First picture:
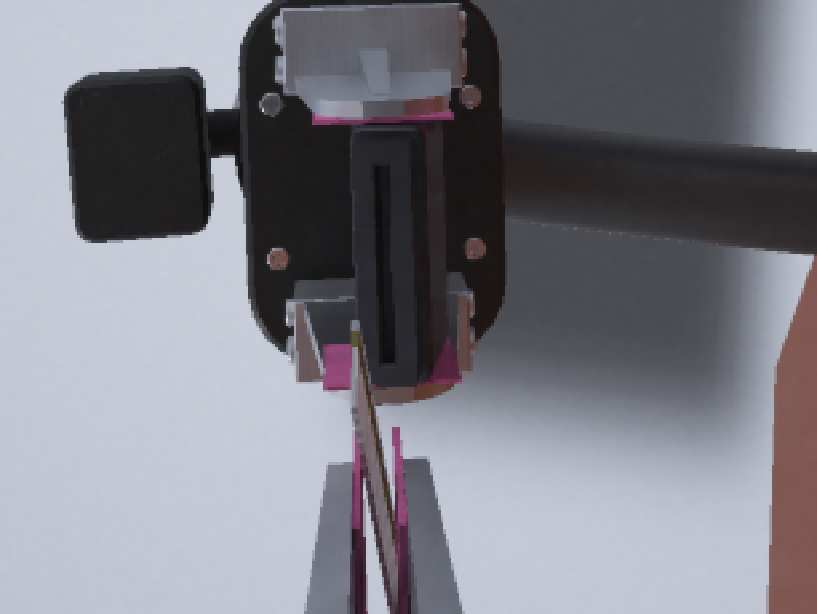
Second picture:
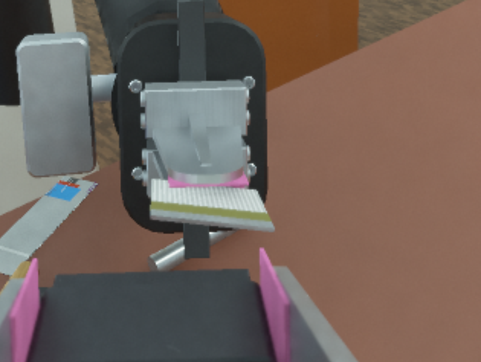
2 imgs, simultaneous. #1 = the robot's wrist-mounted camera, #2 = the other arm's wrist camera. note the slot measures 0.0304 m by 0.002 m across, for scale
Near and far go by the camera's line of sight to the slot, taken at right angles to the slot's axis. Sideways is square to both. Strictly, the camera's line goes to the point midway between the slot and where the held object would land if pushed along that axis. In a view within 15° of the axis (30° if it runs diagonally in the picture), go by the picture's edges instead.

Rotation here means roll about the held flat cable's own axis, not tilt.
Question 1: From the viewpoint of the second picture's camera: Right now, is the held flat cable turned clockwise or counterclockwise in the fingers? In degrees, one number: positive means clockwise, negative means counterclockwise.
8
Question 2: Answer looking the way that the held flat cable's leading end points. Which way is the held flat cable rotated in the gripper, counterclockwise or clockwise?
Counterclockwise
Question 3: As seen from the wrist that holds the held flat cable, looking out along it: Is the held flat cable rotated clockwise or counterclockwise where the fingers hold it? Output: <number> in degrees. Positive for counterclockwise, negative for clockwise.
8
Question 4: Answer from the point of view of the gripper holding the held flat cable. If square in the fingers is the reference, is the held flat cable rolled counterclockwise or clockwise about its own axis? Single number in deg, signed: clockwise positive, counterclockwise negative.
-8
